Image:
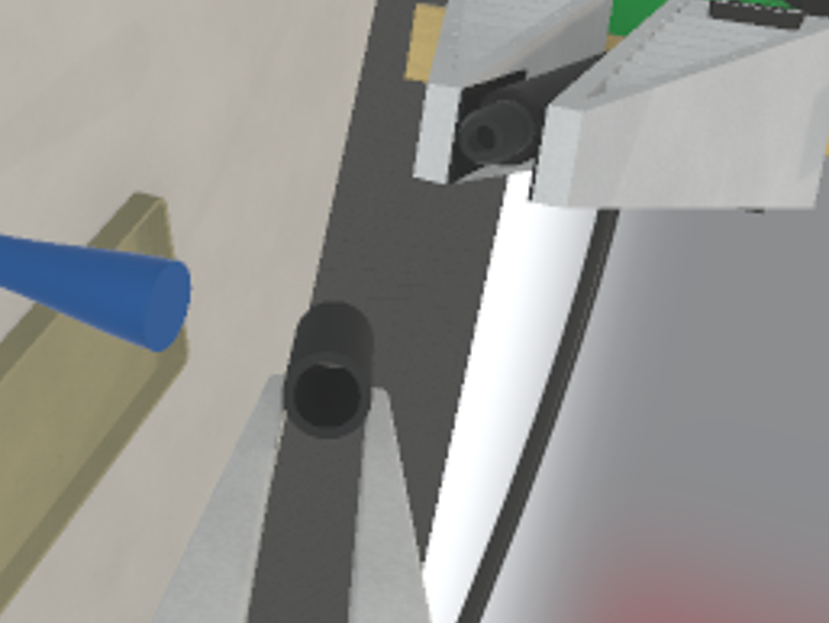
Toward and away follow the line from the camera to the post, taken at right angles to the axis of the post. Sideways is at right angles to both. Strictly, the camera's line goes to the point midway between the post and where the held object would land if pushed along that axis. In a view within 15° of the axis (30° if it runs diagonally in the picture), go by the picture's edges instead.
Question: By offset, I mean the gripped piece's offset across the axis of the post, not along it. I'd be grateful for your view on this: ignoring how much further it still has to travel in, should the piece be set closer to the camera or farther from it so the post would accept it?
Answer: closer
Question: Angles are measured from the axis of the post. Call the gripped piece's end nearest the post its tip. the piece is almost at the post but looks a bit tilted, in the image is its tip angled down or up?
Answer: its tip is angled up.
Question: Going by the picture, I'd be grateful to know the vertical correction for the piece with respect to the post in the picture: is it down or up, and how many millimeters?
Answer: Up, 12.8 mm
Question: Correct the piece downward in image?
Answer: No
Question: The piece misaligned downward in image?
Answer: Yes
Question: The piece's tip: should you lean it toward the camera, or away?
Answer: toward
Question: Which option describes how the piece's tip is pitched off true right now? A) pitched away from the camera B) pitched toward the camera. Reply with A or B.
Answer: A
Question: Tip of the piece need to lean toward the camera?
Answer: Yes
